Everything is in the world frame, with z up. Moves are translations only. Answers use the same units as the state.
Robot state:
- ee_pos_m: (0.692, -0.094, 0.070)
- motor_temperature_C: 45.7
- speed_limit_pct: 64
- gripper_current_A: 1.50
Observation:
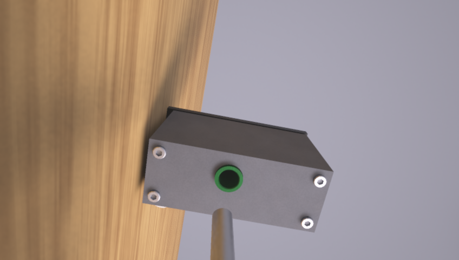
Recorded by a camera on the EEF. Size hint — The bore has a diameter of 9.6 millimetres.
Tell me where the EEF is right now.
(0.692, -0.094, 0.070)
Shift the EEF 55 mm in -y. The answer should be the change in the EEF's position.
(0.000, -0.055, 0.000)
